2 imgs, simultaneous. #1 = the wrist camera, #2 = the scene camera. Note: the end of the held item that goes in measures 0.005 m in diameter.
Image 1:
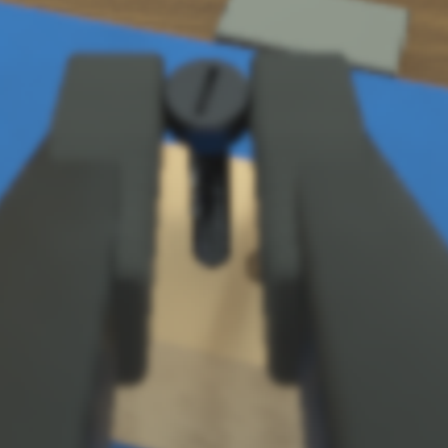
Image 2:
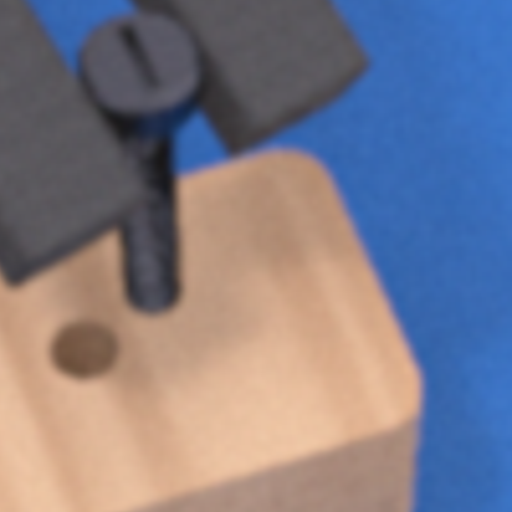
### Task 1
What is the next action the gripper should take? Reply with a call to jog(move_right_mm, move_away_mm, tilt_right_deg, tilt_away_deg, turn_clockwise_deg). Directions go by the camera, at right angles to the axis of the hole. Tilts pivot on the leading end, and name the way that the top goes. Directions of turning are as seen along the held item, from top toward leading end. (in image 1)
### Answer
jog(6.6, 0.2, 1, 5, 0)
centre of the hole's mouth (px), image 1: (267, 266)
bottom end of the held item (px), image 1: (212, 251)
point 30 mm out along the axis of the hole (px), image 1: (274, 90)
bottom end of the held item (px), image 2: (152, 292)
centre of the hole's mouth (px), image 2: (84, 350)
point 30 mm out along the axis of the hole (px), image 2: (79, 146)
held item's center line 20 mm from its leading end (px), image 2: (144, 139)
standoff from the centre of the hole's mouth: 3 mm
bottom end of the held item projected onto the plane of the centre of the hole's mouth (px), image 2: (152, 310)
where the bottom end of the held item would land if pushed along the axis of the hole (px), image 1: (212, 265)
